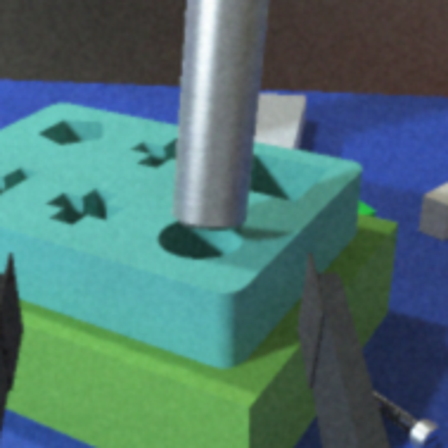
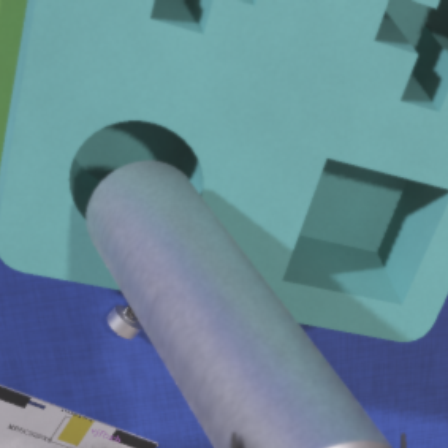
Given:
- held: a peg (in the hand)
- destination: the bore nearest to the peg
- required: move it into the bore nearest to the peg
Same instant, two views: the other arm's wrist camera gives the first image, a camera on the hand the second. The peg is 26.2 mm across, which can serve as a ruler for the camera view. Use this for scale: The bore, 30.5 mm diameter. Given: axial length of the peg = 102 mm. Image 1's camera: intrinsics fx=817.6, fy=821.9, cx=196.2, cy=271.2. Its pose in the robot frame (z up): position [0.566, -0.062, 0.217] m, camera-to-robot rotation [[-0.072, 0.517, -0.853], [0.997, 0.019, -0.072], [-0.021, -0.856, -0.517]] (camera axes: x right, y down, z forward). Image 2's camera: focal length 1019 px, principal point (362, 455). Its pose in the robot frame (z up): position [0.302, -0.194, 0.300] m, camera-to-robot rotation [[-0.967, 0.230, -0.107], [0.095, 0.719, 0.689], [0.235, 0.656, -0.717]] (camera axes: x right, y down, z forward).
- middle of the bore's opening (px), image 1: (200, 237)
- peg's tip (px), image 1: (208, 222)
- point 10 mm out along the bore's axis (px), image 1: (200, 212)
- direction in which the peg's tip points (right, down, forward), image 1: [-0.08, 0.95, 0.30]
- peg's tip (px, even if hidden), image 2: (140, 209)
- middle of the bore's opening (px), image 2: (137, 183)
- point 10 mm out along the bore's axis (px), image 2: (140, 204)
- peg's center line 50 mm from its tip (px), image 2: (223, 333)
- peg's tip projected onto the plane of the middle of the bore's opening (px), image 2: (137, 196)
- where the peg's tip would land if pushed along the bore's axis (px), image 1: (209, 238)
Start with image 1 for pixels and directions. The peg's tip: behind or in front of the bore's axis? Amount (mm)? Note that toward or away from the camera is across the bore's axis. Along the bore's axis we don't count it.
in front, 1 mm
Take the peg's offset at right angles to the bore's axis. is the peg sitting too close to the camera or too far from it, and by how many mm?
too close to the camera, 1 mm
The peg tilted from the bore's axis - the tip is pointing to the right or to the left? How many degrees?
left, 6°
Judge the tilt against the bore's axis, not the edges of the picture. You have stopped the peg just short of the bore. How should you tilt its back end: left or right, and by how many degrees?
Left, 6°
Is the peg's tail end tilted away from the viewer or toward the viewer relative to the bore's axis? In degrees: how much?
away, 13°
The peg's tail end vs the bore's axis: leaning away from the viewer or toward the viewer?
away
